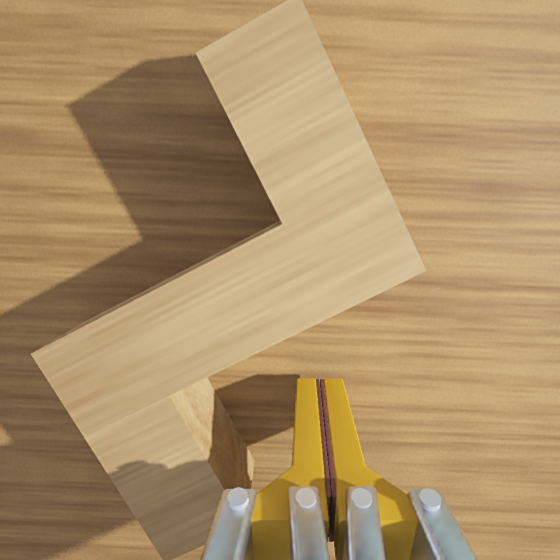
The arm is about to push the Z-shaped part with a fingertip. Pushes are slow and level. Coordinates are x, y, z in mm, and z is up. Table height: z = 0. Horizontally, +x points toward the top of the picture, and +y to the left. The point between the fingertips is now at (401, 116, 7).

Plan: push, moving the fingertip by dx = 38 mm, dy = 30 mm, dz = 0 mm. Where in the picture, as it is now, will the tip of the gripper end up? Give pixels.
(222, 282)

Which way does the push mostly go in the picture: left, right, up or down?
up

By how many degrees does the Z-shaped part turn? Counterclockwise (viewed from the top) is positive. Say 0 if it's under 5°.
0

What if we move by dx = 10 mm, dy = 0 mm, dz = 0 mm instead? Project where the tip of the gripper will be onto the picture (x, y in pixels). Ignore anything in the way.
(319, 369)
